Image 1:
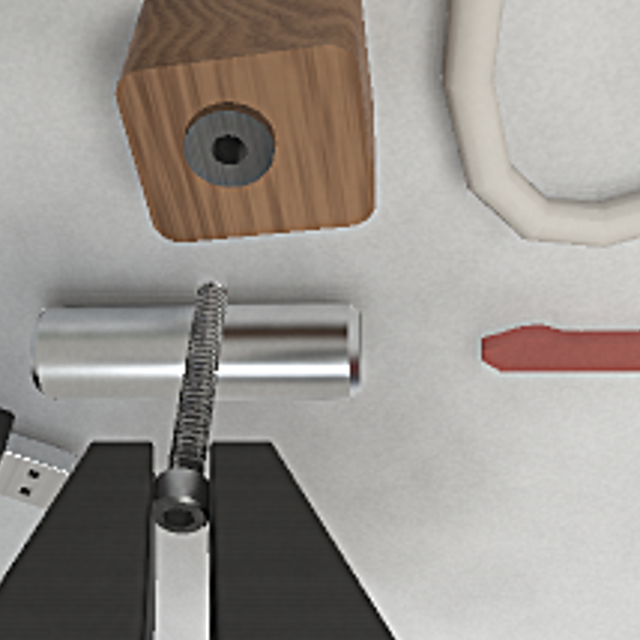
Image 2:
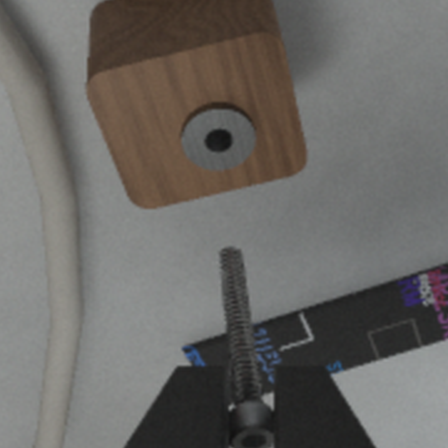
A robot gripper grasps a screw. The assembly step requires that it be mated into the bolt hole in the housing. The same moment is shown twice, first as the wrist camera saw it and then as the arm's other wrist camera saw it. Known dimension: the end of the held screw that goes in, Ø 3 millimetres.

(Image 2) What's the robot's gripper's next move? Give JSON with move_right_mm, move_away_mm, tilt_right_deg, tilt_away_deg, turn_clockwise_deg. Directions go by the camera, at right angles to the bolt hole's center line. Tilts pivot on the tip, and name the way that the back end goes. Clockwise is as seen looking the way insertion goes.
{"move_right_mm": 0.5, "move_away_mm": 0.4, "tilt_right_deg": 0, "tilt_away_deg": 0, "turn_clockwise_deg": 0}
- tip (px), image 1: (212, 292)
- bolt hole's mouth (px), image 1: (228, 150)
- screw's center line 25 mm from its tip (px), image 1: (180, 505)
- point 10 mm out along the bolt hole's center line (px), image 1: (220, 205)
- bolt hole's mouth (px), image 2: (218, 140)
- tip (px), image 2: (229, 255)
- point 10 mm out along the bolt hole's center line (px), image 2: (225, 187)
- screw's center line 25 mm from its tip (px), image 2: (252, 431)
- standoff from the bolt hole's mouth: 23 mm
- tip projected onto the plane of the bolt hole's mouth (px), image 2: (215, 138)
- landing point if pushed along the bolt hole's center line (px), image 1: (233, 153)
